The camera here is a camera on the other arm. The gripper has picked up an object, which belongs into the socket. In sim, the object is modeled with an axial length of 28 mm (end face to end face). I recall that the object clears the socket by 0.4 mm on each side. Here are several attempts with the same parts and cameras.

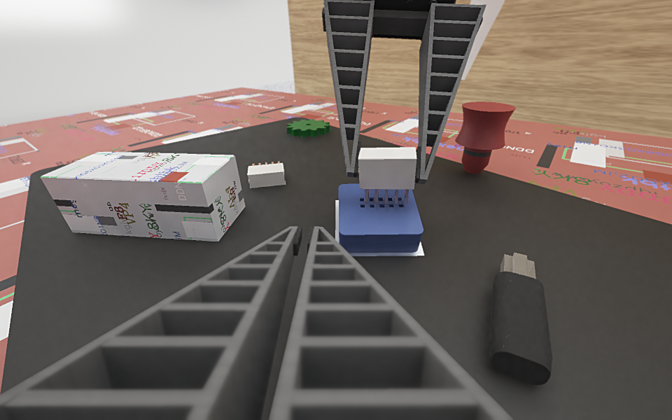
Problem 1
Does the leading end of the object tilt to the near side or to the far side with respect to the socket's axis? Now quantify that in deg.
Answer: Near side, 5 deg

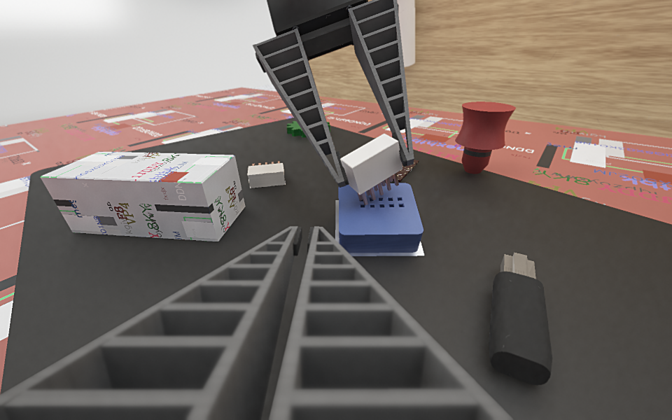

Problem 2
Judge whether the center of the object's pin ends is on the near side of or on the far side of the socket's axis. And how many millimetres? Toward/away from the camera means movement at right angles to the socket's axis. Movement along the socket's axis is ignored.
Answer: Far side, 4.6 mm

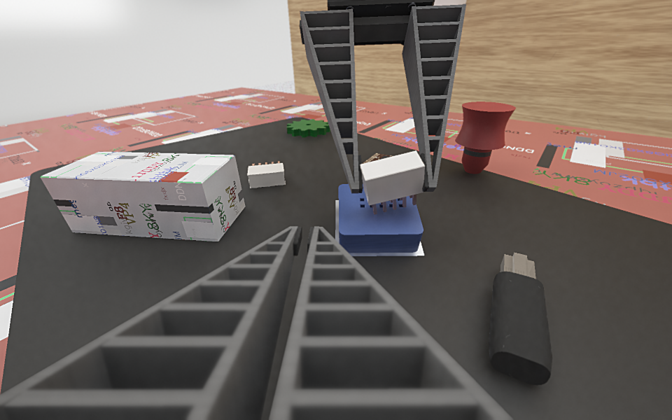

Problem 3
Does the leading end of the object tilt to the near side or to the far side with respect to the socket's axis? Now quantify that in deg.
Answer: Far side, 8 deg

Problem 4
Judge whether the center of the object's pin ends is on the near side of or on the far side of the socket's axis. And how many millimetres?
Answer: Near side, 3.5 mm
